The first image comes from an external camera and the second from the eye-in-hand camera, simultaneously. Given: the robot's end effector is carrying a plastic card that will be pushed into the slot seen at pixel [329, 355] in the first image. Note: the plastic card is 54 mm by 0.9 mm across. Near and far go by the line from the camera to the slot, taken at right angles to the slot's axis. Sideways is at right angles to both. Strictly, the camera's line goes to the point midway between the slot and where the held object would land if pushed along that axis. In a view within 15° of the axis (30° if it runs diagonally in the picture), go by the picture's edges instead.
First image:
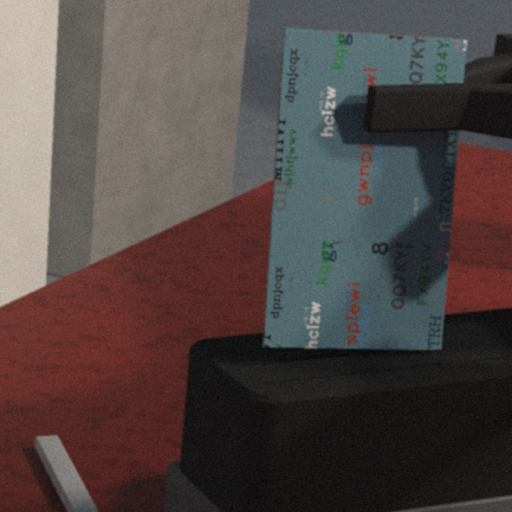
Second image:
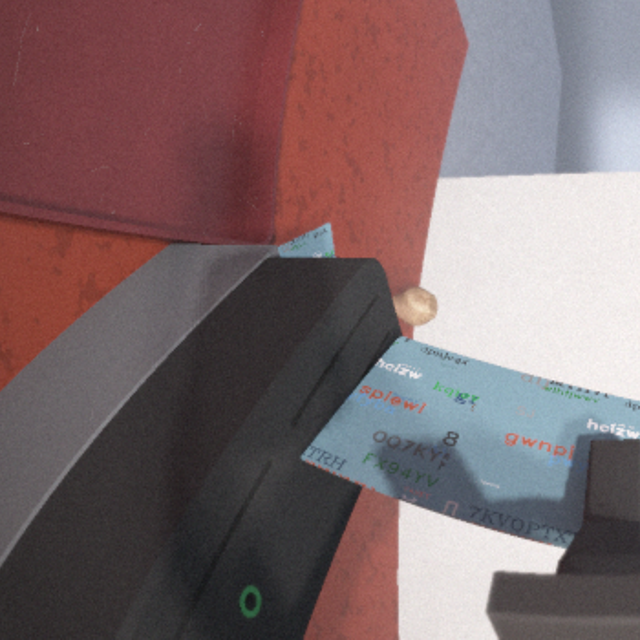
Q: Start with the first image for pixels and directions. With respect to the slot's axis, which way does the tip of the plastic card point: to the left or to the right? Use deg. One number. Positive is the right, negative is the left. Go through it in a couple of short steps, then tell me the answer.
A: Tip at [352, 348]
50 mm back along its center line: [366, 168]
If it were straight, that would be at [374, 174]
The difference has a component of 8.8 px to the left
At about 3.78 px/mm, that's 8.8 / 3.78 = 2.3 mm
Its tail end leans asin(2.3 / 50) = 3° that way, so its tip points to the right
So: +3
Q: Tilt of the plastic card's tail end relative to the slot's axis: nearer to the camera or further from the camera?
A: further
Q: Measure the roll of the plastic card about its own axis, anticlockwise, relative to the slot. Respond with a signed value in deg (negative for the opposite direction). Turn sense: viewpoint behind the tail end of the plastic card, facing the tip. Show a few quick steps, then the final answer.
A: Across its tip, its midline runs from [267, 347] to [435, 350]
Matched to the slot, that would run from [271, 348] to [431, 349]
So it's rolled about 5° clockwise
So: -5
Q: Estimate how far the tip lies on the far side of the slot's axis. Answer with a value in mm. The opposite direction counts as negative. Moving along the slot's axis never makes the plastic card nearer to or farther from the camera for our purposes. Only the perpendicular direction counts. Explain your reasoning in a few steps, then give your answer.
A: The first image: tip at [352, 348], slot at [329, 355]
The second image: tip at [355, 389], slot at [356, 391]
Let g be the gap along the axis, d the offset away from the first image's camera, and s the offset to the right in the first image
s ≈ 6.3 mm
In the first image it looks 2.5 mm out along the axis: 0.94 g + 0.35 d = 2.5
In the second image it looks -0.5 mm across the axis (down is positive): 0.98 d + 0.19 s = -0.5
Solving: g = 3.3 mm, d = -1.7 mm
So: -1.7
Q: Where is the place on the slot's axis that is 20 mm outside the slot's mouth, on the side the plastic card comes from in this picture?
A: [337, 288]
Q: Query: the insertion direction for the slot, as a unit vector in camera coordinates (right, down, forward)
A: [-0.02, 0.91, 0.40]
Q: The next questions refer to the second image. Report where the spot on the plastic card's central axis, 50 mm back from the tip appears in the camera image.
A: [546, 450]
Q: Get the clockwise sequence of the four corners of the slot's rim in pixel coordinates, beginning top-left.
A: [389, 330], [390, 335], [317, 467], [315, 462]
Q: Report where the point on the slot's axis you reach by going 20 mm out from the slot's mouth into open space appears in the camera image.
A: [424, 396]
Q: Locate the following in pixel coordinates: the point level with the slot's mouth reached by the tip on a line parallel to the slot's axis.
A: [344, 388]
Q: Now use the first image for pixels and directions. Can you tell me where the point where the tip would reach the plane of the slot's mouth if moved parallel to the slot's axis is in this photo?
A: [351, 360]
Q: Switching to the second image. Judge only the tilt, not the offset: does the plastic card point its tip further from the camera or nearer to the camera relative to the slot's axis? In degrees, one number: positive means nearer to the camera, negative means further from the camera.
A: +6
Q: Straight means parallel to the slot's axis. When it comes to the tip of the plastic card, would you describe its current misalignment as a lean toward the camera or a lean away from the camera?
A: Toward
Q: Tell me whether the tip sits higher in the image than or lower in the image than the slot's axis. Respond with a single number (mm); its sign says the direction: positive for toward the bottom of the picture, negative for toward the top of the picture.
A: -0.5
